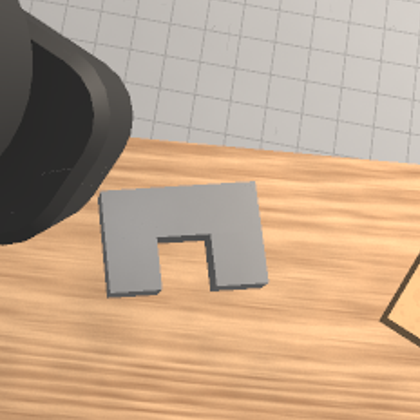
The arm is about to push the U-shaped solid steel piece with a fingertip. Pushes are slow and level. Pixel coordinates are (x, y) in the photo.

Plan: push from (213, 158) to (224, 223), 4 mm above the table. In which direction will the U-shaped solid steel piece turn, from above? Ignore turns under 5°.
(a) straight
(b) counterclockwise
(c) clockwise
c
